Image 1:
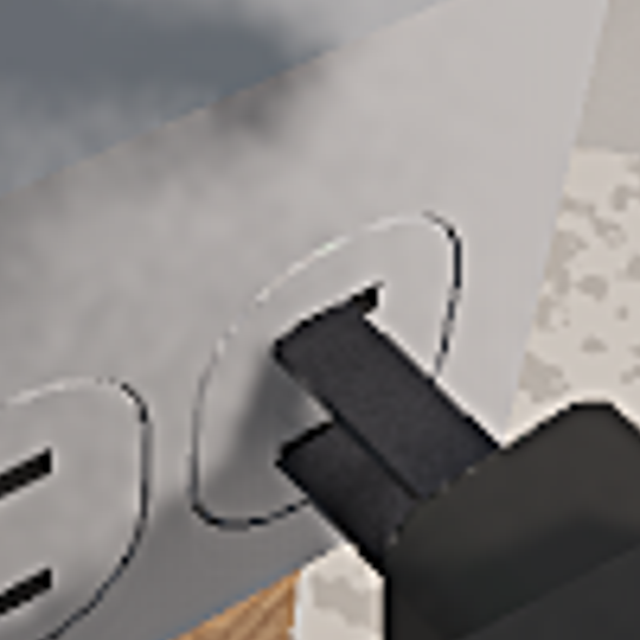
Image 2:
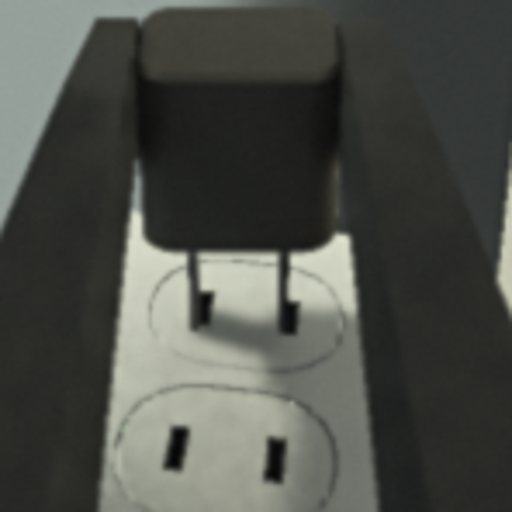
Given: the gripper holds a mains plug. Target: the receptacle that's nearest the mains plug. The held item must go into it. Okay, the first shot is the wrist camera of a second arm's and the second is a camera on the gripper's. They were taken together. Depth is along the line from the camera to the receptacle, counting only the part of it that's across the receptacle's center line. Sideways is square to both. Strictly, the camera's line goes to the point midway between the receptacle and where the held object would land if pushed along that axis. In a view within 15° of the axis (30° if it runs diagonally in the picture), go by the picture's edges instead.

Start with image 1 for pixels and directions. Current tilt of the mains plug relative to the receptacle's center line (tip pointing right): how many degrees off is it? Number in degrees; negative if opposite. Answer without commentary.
-1.4

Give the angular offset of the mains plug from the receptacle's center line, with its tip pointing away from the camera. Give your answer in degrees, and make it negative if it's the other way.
2.3

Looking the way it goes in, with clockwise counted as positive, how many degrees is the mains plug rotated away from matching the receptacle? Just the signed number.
-6.1

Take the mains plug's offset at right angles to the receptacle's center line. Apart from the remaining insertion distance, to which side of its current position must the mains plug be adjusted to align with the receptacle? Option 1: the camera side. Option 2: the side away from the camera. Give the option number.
2

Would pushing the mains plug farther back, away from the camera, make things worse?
No

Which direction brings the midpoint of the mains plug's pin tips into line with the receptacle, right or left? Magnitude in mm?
1 mm right

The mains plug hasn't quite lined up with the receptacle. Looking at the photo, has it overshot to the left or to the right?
It has overshot to the left.

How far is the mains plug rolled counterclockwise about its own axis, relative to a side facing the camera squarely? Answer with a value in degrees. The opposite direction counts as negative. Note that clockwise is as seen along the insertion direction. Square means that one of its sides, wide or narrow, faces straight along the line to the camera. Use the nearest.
-24.4
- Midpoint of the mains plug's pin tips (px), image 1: (310, 384)
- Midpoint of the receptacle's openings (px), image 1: (326, 378)
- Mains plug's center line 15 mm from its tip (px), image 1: (450, 526)
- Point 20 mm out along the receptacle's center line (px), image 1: (513, 578)
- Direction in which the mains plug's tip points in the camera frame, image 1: [-0.56, -0.59, 0.58]
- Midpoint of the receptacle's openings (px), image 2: (246, 312)
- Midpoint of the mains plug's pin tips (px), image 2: (238, 317)
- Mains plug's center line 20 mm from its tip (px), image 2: (238, 207)
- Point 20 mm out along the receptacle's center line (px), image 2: (253, 203)
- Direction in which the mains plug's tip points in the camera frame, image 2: [0.00, 0.88, 0.47]
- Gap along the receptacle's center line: 0 mm
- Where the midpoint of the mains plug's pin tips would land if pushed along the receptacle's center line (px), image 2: (238, 320)
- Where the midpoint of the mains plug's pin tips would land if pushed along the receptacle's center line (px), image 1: (306, 379)
